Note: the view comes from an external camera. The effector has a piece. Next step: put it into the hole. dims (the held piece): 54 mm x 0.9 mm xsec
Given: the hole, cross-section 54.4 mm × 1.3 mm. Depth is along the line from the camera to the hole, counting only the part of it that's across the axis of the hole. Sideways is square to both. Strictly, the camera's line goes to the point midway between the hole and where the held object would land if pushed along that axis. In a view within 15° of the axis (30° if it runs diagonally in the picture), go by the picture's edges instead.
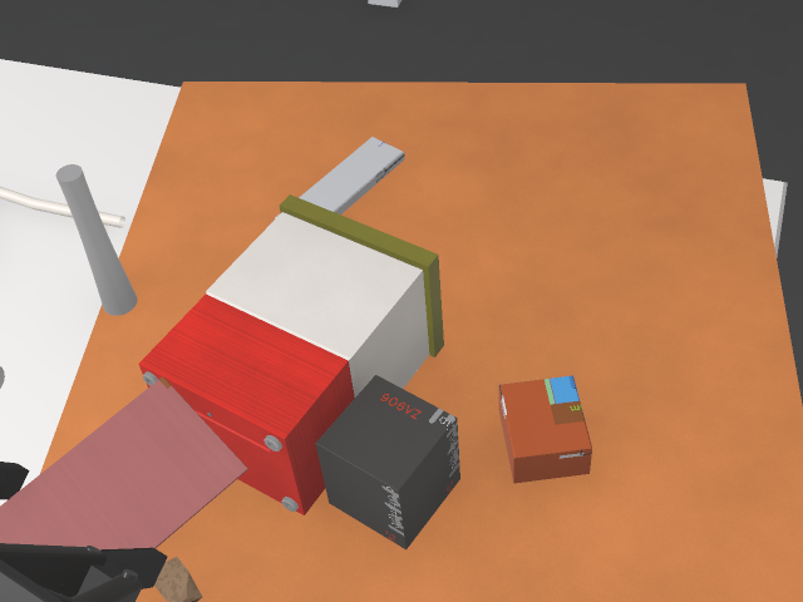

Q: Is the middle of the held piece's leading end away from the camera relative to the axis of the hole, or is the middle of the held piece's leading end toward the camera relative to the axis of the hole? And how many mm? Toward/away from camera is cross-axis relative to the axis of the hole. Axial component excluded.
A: toward, 17.2 mm

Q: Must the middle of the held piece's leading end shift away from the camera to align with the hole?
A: yes

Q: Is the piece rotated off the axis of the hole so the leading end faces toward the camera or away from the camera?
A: toward

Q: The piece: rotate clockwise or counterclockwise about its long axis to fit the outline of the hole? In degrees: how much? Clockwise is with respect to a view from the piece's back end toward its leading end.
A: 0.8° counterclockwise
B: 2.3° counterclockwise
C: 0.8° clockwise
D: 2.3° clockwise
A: B

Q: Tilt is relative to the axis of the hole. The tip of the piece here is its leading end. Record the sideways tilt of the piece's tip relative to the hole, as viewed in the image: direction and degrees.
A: Right, 9.4°

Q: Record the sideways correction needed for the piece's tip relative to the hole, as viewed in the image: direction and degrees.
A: Left, 9.4°

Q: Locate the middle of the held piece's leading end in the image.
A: (204, 421)

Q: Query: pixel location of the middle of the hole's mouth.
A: (212, 420)

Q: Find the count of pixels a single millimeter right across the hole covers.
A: 2.6

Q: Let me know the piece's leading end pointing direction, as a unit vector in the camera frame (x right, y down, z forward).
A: [0.74, -0.62, 0.28]

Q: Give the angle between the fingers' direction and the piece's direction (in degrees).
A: 67.8°

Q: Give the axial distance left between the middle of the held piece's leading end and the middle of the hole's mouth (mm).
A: 8.9 mm

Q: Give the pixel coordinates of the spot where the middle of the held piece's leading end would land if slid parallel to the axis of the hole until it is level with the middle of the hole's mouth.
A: (219, 404)

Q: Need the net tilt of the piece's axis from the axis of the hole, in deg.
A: 18.7°
